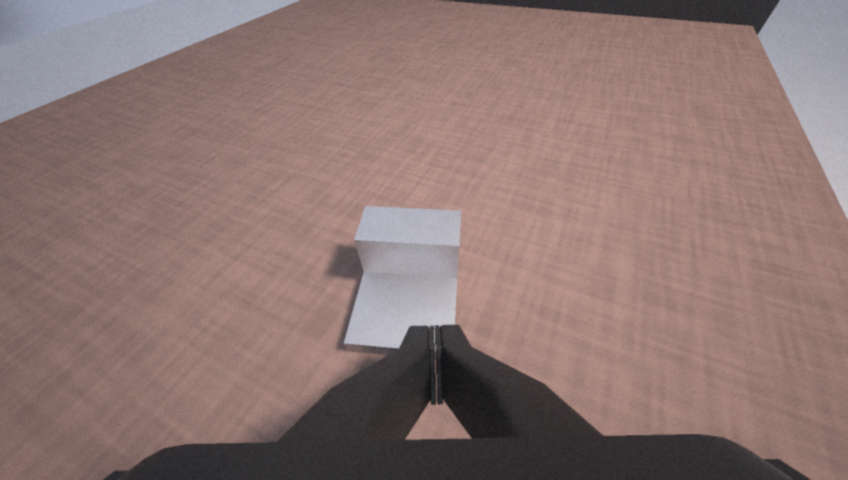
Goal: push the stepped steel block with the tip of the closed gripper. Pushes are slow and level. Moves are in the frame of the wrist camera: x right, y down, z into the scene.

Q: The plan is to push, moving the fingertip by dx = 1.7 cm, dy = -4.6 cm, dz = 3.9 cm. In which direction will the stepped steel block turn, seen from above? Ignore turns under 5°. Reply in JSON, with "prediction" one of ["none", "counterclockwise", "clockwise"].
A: {"prediction": "counterclockwise"}

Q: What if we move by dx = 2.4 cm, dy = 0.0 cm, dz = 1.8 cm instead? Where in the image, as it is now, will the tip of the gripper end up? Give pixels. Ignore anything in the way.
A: (483, 336)
